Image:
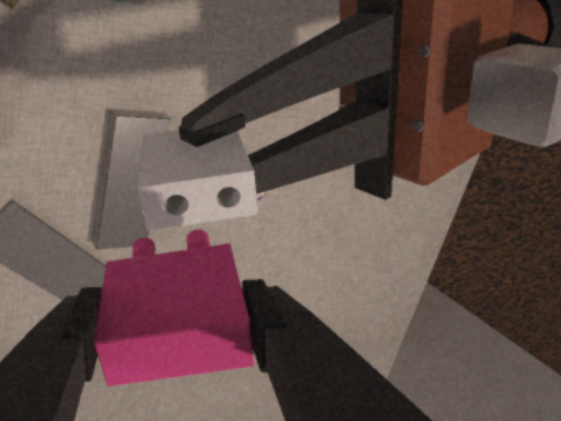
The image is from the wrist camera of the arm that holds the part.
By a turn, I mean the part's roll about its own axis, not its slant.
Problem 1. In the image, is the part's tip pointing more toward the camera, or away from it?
Away

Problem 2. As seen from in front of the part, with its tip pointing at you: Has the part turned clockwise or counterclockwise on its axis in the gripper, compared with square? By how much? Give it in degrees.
7.1 degrees clockwise
